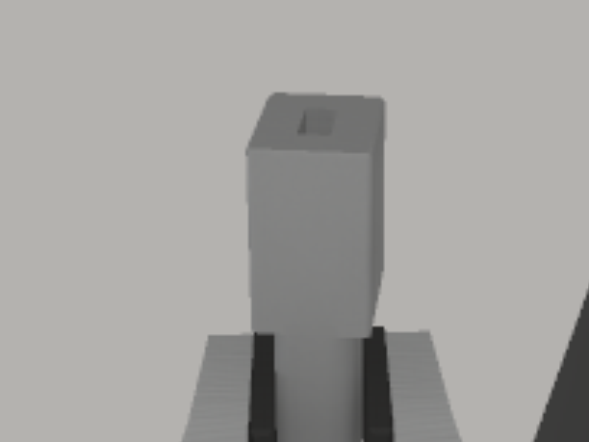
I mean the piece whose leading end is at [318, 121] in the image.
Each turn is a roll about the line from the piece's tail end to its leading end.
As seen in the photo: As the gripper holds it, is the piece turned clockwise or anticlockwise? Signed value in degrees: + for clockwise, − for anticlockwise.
7
